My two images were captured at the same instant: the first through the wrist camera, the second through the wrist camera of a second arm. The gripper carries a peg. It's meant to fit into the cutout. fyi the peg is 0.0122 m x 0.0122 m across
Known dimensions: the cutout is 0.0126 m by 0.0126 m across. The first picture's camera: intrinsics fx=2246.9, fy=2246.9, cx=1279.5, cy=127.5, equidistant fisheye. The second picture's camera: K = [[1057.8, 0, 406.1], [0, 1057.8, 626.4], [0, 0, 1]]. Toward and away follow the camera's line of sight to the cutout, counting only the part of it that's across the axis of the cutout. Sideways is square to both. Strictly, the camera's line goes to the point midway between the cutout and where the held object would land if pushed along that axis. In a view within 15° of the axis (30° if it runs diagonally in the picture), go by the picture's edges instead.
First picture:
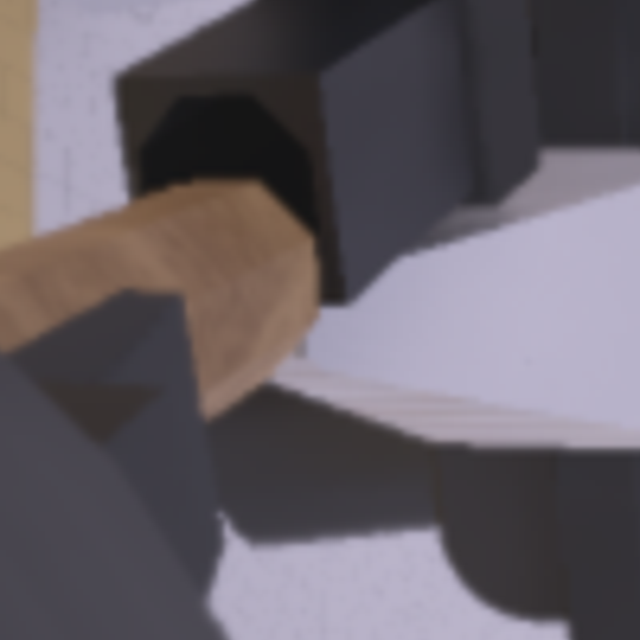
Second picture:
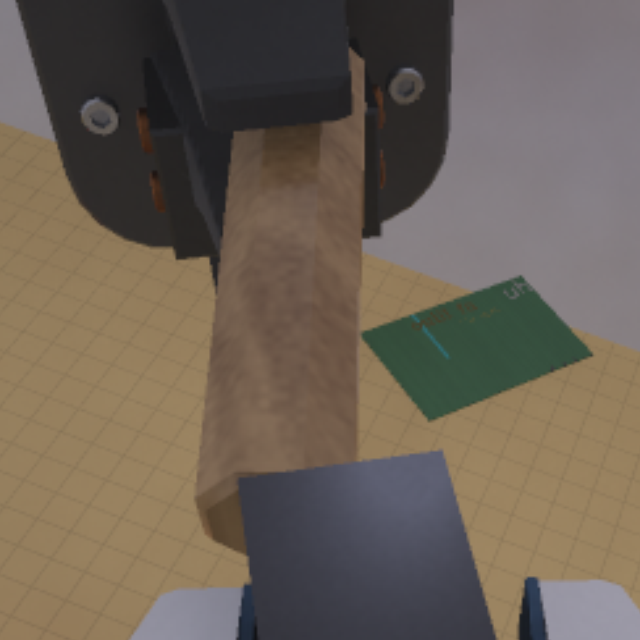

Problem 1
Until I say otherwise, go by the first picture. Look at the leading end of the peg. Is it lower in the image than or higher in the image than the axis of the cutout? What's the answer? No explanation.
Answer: lower
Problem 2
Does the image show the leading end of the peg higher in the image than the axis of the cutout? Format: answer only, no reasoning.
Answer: no
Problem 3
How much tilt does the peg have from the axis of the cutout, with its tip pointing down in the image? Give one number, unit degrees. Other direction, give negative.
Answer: 5
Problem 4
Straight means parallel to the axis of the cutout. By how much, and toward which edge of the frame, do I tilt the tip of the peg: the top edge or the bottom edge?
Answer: 5° toward the top edge
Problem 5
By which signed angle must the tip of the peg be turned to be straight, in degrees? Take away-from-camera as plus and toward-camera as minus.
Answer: -12°
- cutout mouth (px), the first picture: x=227, y=191
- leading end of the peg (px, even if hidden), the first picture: x=230, y=278
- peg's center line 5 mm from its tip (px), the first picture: x=204, y=291
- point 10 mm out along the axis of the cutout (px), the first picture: x=157, y=242
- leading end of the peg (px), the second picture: x=276, y=526
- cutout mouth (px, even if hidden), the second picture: x=345, y=530
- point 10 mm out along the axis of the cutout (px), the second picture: x=327, y=440
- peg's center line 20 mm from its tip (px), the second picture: x=288, y=332
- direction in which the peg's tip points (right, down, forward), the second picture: [0.00, 0.89, -0.46]
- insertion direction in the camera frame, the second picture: [0.19, 0.81, -0.56]
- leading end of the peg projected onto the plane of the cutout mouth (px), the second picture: x=278, y=539
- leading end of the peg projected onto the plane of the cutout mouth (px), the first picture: x=239, y=271
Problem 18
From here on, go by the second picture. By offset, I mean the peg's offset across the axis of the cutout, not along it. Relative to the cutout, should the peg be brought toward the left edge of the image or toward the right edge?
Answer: It should be brought toward the right edge.
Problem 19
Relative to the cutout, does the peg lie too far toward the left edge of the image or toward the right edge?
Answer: It lies too far toward the left edge.
